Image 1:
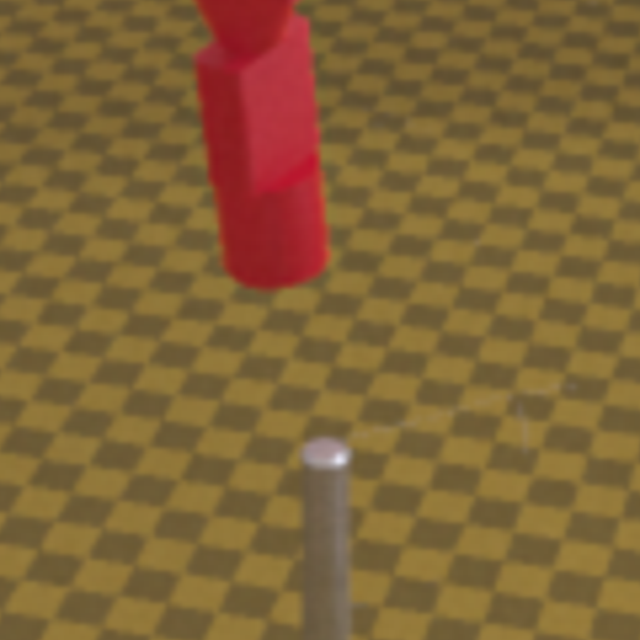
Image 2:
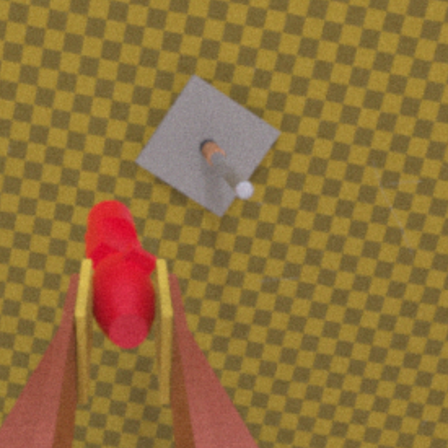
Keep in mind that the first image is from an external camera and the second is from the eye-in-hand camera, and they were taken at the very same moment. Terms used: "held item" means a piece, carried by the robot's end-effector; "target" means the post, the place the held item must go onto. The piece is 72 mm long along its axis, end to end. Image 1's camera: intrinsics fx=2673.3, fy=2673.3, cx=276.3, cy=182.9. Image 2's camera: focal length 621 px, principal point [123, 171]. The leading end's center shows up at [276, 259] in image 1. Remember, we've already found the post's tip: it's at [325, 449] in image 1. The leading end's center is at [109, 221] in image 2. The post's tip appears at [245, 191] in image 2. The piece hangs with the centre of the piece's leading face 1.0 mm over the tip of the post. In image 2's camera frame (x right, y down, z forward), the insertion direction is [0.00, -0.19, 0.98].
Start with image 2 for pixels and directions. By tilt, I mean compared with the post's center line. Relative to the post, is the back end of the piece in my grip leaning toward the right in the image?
Yes
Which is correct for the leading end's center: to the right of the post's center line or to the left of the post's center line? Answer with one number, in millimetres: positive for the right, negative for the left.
-47
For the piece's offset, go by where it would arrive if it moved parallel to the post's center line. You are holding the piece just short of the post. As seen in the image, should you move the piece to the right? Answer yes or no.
Yes
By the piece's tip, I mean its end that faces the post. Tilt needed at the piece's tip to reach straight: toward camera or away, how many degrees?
Away, 5.8°
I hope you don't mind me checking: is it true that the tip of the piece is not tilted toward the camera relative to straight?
No
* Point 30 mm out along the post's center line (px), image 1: [325, 249]
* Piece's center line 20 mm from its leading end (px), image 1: [262, 143]
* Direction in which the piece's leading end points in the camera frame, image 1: [0.09, 0.83, 0.55]
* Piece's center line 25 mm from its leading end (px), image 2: [114, 250]
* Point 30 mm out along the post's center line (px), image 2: [264, 214]
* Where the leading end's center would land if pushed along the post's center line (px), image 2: [109, 220]
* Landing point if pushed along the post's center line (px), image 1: [276, 265]
